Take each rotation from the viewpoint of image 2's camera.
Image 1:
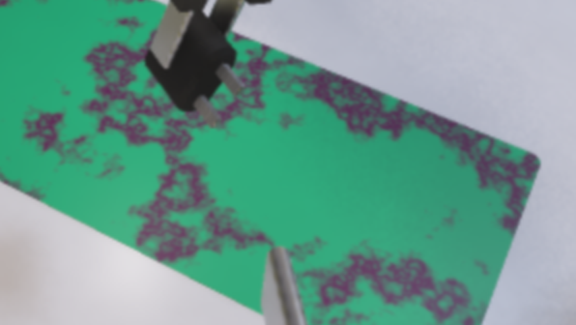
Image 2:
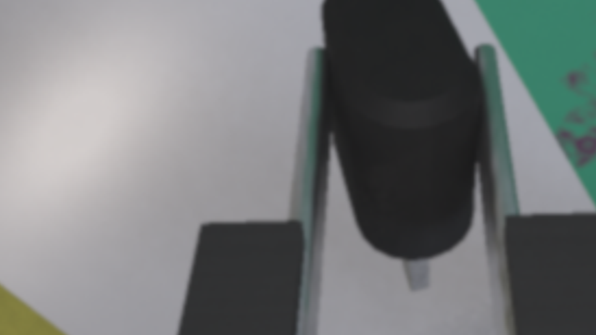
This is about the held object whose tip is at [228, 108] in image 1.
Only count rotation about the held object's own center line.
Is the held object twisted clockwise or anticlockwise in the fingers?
Anticlockwise

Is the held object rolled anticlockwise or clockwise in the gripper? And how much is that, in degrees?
15° anticlockwise
